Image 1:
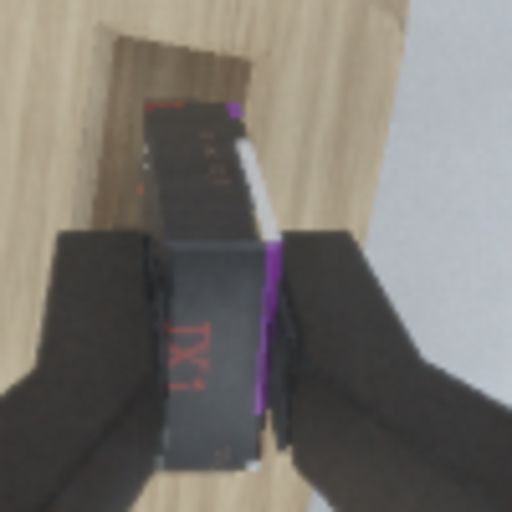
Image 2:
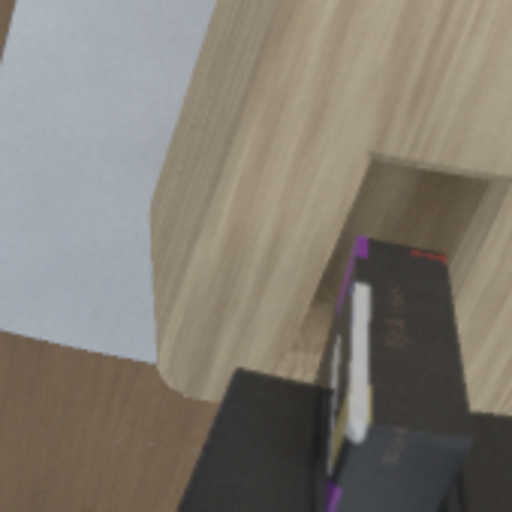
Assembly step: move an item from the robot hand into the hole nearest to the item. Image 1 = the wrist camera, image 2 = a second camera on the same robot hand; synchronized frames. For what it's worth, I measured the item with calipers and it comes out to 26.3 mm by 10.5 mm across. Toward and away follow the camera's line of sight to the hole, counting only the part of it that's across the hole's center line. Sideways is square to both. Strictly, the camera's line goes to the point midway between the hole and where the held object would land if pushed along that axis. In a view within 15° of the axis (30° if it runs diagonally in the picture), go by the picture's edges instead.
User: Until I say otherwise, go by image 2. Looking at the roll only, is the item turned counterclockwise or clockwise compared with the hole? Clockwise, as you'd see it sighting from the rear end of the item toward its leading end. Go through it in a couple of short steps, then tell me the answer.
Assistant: Across its leading end, its midline runs from (337, 322) to (409, 336)
Matched to the hole, that would run from (338, 319) to (408, 338)
So it's rolled about 6° counterclockwise
Answer: Counterclockwise

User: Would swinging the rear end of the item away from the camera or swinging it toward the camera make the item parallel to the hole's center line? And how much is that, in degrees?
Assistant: 11° away

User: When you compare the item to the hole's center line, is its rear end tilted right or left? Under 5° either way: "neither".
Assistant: Left
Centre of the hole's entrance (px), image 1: (162, 178)
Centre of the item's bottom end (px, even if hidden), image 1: (185, 204)
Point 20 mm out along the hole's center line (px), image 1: (125, 243)
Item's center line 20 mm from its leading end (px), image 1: (202, 290)
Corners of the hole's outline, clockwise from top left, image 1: (111, 38), (251, 64), (210, 311), (79, 282)
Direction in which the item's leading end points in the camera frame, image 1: [-0.03, -0.26, 0.96]
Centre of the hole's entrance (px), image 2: (391, 280)
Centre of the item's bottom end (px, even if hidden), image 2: (373, 329)
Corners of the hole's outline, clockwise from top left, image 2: (374, 167), (495, 187), (405, 372), (291, 361)
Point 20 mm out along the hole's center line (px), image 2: (437, 381)
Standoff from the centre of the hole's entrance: 9.4 mm
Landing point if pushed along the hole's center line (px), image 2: (355, 283)
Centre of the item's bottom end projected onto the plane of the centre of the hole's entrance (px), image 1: (200, 175)
